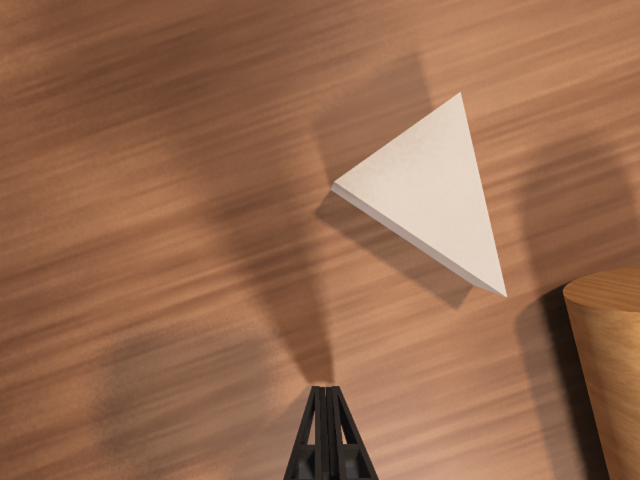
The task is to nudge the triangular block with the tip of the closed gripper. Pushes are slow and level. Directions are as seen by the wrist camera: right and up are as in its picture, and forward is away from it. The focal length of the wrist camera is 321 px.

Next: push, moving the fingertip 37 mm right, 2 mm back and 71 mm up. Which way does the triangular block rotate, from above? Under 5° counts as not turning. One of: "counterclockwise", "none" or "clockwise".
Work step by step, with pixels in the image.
The push goes from (325, 394) to (437, 186).
In the image, it goes mostly up.
The center of mass is at (422, 194). Projected to the push's height, it's at (417, 196).
The push's line passes right of the center of mass.
Pushing up, right of the center of mass, turns it counterclockwise.
Answer: counterclockwise

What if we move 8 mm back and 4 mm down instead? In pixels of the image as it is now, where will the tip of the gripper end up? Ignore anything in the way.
(325, 419)
